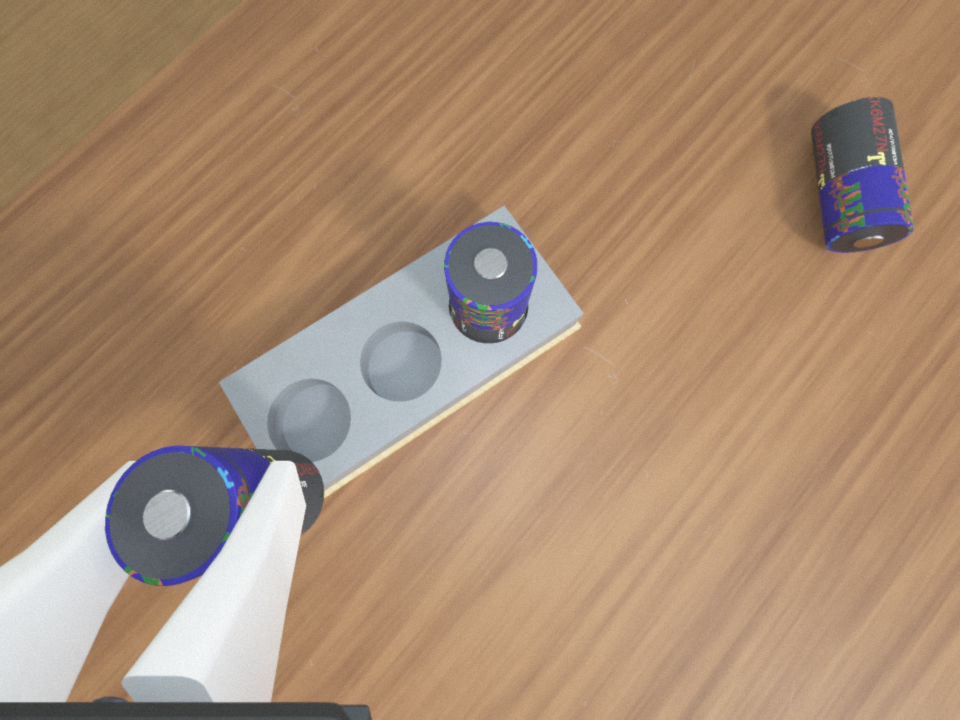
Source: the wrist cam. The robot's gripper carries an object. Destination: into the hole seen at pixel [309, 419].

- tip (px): [280, 495]
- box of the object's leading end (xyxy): [236, 450, 324, 542]
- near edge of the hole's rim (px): [350, 420]
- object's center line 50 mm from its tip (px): [169, 514]
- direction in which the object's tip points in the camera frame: [0.03, 0.19, 0.98]
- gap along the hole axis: 17.3 mm
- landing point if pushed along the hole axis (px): [301, 491]

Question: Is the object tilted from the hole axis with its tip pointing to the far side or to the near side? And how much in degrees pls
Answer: near side, 1.9 deg

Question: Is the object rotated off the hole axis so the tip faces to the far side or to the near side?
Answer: near side

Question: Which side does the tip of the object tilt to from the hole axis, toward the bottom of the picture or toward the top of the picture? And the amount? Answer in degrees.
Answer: 0.0 deg

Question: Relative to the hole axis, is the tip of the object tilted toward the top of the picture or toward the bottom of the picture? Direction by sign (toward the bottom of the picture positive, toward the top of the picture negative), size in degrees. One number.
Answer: 0.0
